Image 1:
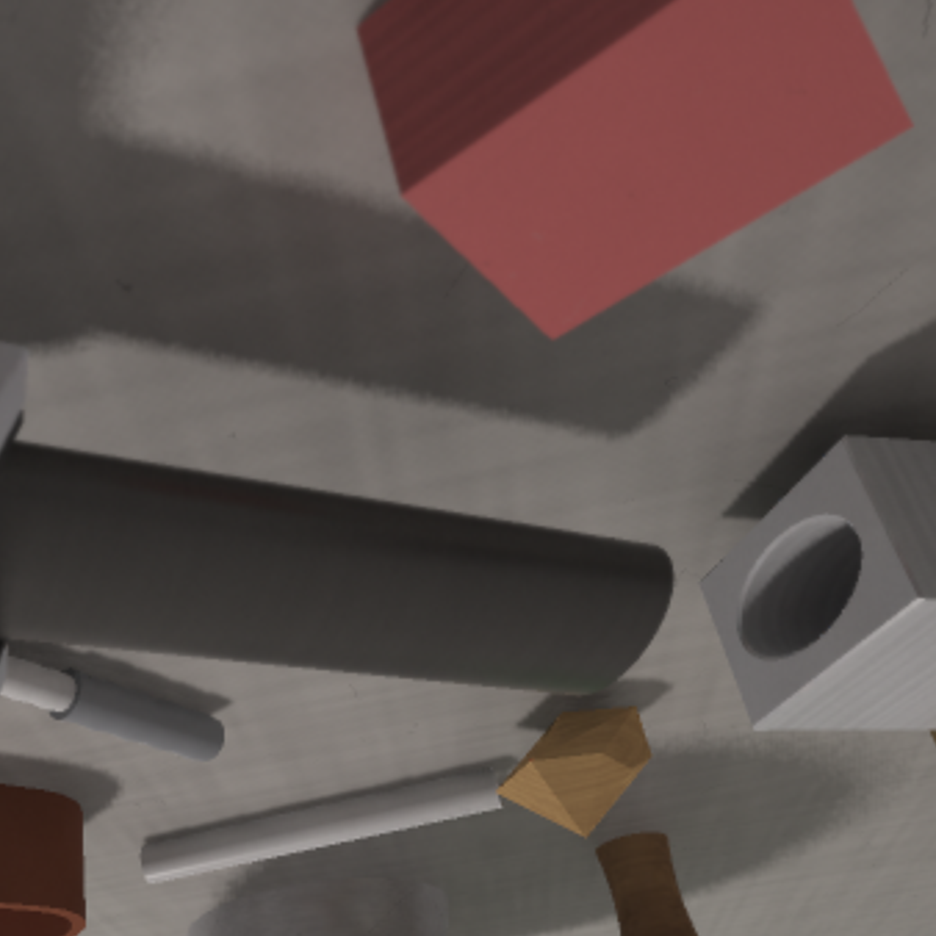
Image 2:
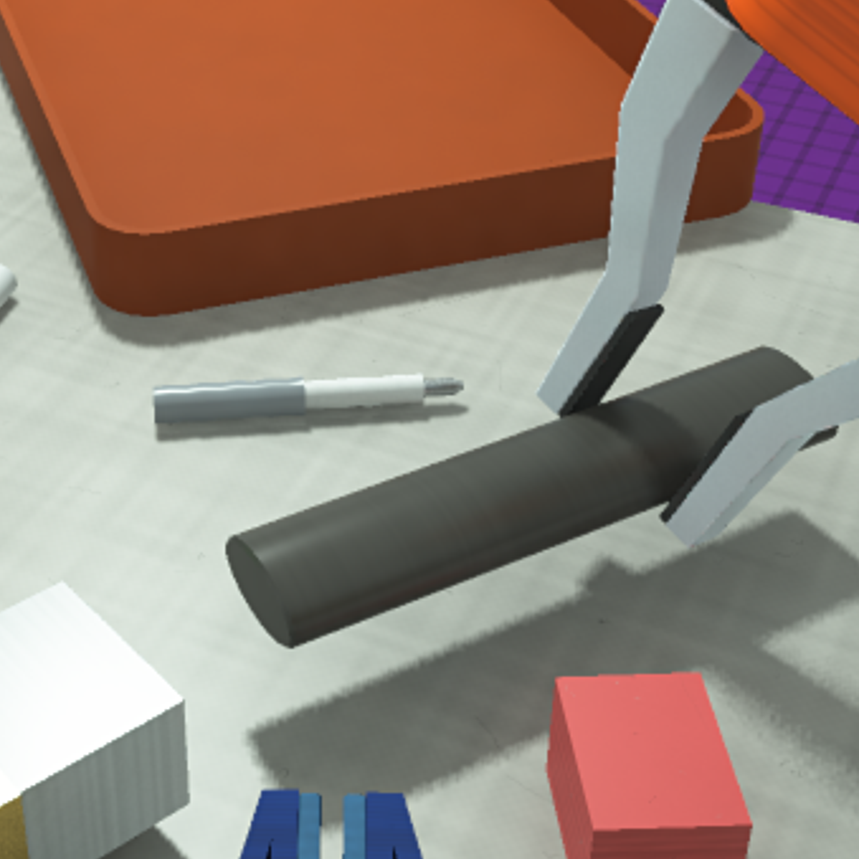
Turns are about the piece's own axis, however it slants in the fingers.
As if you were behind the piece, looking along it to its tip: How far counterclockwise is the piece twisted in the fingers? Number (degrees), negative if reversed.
-10.8
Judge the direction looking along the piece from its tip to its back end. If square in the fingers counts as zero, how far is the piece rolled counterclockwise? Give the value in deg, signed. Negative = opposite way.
10.8
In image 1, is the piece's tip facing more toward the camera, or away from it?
Away
